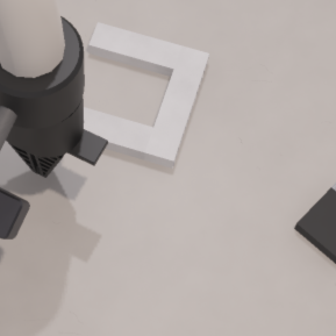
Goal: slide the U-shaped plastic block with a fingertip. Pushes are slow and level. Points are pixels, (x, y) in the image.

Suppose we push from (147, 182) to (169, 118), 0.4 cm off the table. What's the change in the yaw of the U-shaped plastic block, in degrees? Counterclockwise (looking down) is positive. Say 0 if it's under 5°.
15
